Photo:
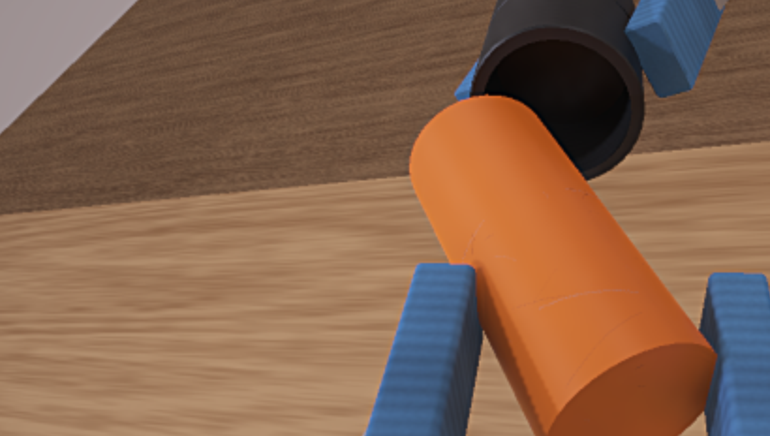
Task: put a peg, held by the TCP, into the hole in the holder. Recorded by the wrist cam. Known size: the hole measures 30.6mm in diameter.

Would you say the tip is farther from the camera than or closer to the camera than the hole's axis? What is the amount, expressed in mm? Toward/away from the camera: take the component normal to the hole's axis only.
8.6 mm farther

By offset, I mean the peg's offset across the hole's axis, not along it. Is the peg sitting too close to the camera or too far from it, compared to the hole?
Too far
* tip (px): [480, 161]
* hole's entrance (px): [557, 112]
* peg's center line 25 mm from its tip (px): [527, 237]
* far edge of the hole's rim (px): [544, 173]
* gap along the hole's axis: 10.4 mm
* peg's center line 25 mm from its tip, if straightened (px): [461, 239]
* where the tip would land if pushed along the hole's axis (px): [487, 134]
